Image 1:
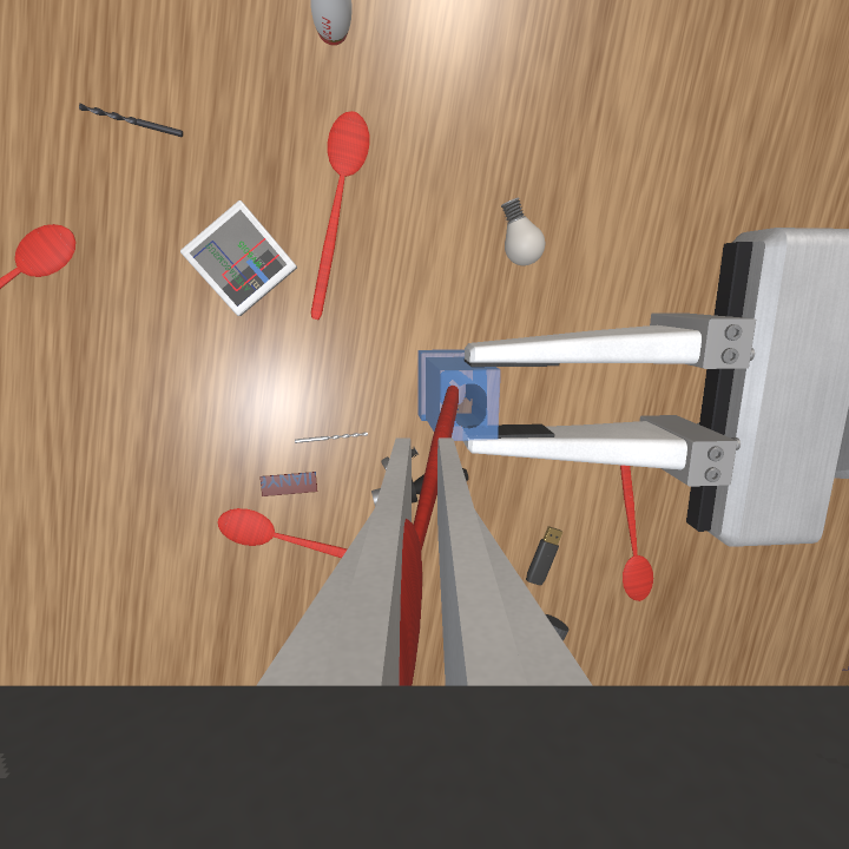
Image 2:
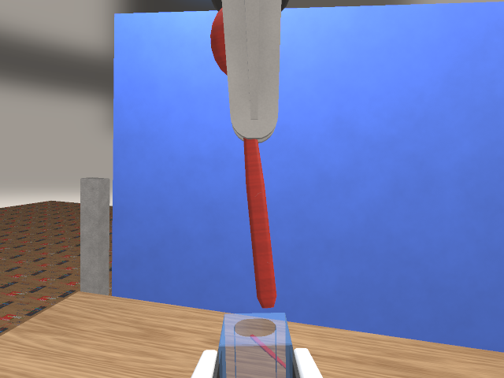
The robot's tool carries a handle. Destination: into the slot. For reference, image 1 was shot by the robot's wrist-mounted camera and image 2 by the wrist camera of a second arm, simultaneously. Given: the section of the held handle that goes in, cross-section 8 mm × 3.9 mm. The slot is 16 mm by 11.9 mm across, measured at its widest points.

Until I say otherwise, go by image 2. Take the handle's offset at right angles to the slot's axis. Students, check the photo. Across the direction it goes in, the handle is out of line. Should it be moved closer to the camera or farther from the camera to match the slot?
Closer
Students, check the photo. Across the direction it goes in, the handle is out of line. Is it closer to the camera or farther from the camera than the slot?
Farther
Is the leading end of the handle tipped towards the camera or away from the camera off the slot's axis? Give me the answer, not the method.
towards
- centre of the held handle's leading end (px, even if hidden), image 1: [453, 393]
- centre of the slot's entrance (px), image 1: [470, 406]
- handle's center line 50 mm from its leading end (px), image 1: [440, 447]
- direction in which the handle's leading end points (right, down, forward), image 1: [0.12, -0.32, 0.94]
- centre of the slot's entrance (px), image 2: [255, 327]
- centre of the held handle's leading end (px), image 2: [267, 307]
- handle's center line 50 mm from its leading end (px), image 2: [255, 185]
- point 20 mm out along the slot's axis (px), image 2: [253, 276]
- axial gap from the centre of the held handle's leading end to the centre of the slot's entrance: 4.1 mm
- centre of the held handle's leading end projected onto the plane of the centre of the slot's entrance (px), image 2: [268, 317]
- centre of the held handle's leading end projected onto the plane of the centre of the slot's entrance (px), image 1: [451, 391]
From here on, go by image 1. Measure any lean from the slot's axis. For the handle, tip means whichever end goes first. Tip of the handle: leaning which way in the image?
Right
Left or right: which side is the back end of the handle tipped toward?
Left
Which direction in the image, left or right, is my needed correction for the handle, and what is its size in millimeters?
Right, 6.8 mm
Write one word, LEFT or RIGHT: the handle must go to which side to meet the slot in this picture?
RIGHT
